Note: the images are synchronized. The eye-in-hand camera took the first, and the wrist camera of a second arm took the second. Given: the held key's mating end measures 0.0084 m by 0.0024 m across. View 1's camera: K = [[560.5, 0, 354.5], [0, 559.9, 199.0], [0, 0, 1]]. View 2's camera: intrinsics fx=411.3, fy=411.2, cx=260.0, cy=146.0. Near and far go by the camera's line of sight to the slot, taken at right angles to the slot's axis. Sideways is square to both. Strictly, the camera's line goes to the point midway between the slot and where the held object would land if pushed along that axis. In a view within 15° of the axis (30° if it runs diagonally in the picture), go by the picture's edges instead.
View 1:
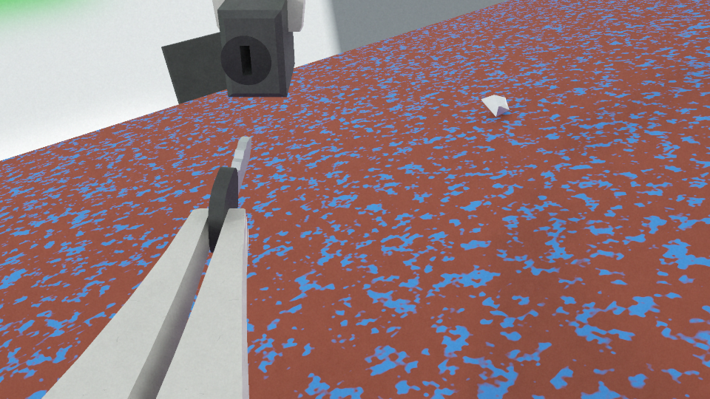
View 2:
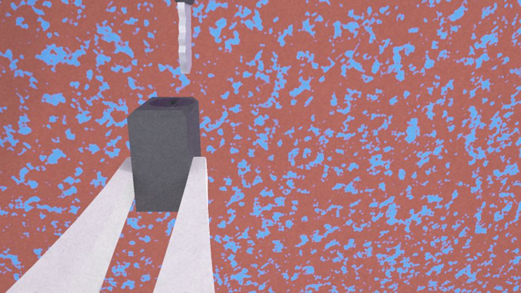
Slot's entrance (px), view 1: x=246, y=61
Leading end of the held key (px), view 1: x=247, y=140
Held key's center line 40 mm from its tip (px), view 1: x=219, y=225
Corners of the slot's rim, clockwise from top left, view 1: x=239, y=45, x=249, y=45, x=252, y=75, x=242, y=75
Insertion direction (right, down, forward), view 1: [-0.01, -0.53, 0.85]
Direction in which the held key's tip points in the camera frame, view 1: [0.01, -0.59, 0.81]
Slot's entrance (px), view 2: x=172, y=102
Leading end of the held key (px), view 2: x=185, y=73
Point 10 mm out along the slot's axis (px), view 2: x=170, y=71
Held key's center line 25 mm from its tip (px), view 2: x=184, y=2
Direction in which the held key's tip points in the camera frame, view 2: [-0.02, 0.97, 0.23]
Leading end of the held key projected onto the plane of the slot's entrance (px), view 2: x=186, y=90
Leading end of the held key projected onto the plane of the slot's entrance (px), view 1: x=250, y=131
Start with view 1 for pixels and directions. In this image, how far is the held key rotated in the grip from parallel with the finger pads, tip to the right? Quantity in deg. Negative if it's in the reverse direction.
1.4
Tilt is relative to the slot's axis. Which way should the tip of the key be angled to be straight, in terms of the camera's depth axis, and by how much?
Away from the camera, 4.2°
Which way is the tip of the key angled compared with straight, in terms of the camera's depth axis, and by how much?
Toward the camera, 4.2°
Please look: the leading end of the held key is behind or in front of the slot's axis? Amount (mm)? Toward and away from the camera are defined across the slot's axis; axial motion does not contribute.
Behind, 20.1 mm
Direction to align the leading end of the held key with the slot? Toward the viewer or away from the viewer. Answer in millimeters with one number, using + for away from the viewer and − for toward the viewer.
-20.1
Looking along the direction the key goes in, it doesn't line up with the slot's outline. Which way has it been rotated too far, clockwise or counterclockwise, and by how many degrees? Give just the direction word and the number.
clockwise 6.4
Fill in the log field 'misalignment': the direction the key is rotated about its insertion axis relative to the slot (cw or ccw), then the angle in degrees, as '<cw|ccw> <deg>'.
cw 6.4
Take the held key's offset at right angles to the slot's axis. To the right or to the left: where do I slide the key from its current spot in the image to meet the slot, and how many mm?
To the left, 8.5 mm
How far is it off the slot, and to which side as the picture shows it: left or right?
8.5 mm to the right
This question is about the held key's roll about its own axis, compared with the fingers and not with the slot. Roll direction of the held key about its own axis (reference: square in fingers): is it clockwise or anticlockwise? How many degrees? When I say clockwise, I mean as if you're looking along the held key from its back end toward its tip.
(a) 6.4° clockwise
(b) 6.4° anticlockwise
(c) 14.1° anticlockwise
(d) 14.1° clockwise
a
